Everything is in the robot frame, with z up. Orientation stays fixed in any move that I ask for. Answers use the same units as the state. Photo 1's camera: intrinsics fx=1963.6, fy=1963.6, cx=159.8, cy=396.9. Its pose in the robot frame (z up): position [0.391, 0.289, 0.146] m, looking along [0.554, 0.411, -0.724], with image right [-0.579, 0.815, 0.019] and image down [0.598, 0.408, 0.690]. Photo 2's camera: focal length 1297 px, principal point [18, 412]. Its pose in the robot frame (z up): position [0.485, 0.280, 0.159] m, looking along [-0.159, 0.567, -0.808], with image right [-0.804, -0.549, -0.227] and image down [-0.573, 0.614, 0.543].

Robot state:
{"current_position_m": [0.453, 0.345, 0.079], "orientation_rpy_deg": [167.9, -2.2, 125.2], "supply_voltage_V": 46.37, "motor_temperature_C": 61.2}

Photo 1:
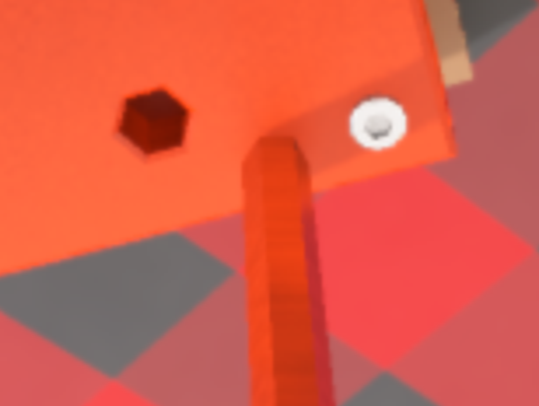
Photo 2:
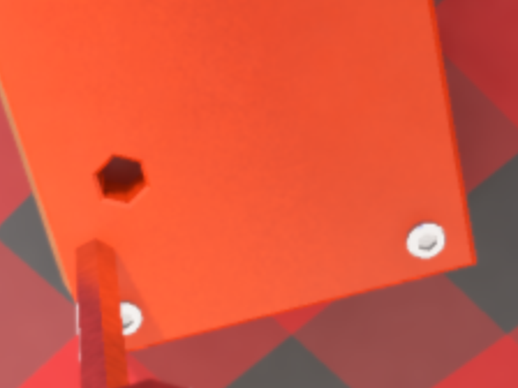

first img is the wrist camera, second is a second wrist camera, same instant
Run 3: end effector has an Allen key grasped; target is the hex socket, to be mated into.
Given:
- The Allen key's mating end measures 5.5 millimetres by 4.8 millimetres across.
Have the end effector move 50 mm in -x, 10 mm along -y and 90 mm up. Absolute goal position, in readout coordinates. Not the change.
[0.403, 0.335, 0.169]

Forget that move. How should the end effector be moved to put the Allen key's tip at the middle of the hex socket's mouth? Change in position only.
[0.003, -0.010, -0.001]

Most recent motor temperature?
61.2 C
